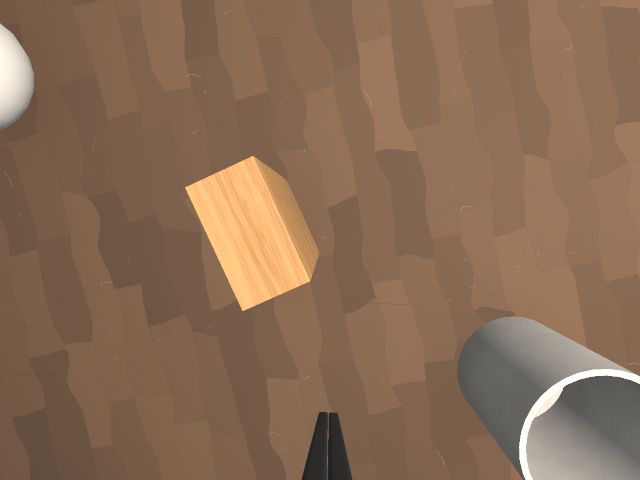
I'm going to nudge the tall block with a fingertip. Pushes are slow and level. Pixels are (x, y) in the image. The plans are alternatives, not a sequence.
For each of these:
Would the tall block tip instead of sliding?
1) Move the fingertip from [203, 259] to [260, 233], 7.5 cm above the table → Yes.
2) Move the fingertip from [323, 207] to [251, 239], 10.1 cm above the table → Yes.
